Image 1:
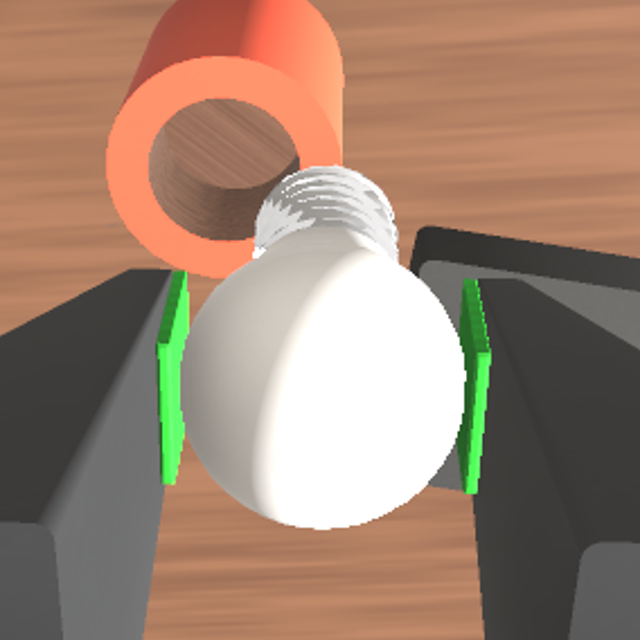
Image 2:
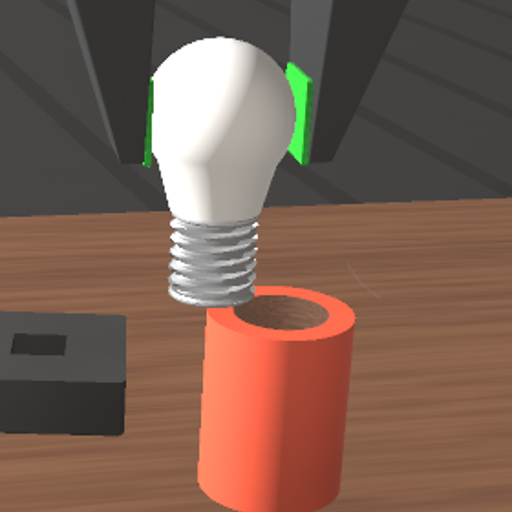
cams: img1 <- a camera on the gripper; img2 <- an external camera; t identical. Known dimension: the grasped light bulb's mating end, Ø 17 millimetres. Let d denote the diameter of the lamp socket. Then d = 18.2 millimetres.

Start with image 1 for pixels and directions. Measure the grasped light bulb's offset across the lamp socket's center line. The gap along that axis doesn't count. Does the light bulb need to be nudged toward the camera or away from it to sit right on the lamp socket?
Toward it
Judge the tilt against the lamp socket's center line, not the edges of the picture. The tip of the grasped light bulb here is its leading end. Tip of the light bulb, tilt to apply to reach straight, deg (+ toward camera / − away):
-2°
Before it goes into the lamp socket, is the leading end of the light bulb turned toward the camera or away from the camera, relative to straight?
toward
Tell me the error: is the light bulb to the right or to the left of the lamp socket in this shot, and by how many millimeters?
To the right, 12.9 millimeters
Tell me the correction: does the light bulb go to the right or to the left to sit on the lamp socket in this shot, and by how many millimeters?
To the left, 12.9 millimeters
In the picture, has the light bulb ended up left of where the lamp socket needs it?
No
